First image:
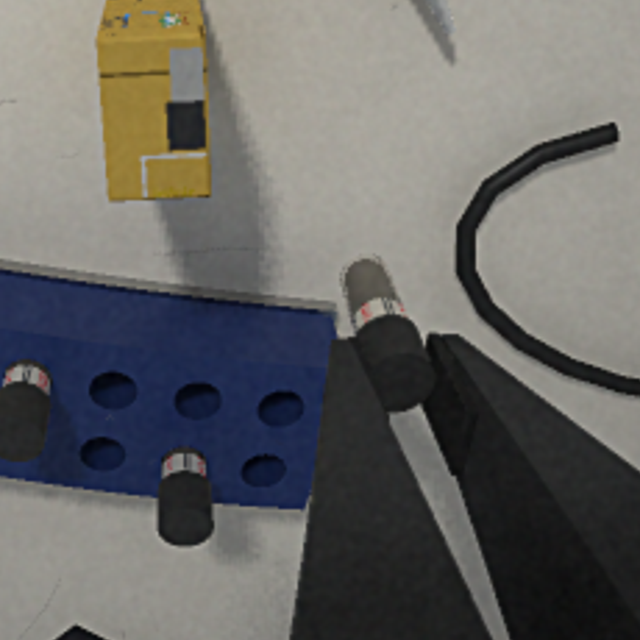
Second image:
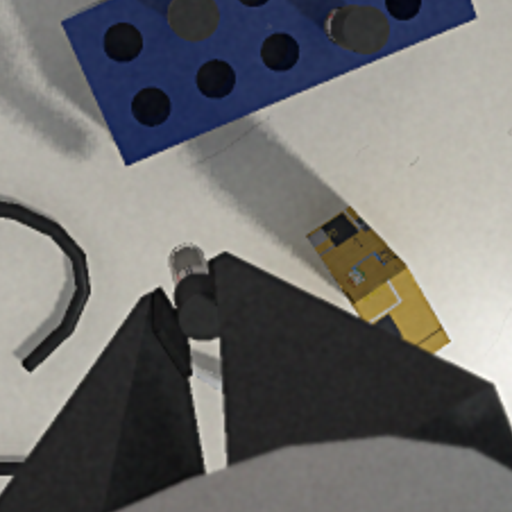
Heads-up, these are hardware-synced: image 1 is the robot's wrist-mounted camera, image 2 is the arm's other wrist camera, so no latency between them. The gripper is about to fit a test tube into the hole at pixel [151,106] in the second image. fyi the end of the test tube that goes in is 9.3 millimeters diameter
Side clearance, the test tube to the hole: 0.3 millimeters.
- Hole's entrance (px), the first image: (280, 409)
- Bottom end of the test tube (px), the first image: (363, 274)
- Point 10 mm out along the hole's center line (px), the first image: (286, 438)
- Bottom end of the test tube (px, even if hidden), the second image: (186, 259)
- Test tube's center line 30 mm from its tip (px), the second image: (201, 305)
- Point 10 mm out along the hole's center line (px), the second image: (151, 113)
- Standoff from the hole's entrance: 7.7 mm
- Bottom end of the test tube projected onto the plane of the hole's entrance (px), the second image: (184, 249)
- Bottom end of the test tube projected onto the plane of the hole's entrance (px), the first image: (356, 255)
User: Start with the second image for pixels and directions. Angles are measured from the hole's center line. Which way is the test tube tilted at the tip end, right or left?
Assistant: Left
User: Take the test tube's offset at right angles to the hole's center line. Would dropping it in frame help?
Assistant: No
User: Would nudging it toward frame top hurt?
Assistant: No
